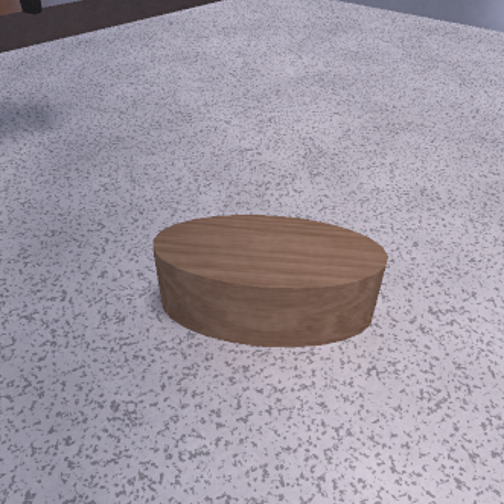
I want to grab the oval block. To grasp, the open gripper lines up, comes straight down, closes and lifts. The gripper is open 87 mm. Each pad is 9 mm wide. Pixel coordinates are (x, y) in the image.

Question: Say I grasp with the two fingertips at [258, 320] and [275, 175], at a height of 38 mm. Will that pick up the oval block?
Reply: No.
